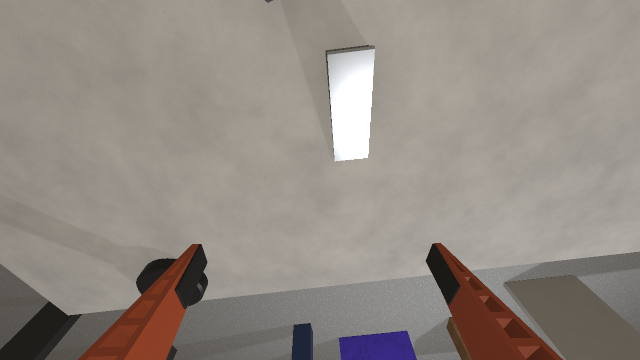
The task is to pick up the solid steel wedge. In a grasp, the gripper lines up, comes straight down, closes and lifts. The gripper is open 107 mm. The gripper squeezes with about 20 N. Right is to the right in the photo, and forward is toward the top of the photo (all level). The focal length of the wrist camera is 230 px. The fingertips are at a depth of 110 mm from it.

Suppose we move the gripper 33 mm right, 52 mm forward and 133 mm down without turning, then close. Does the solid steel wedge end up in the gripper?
Yes

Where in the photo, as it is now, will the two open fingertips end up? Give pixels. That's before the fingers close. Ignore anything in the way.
[289, 86] and [413, 89]

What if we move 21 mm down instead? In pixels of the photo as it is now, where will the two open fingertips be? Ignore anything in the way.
[220, 223] and [412, 223]

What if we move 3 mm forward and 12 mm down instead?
[212, 230] and [420, 230]
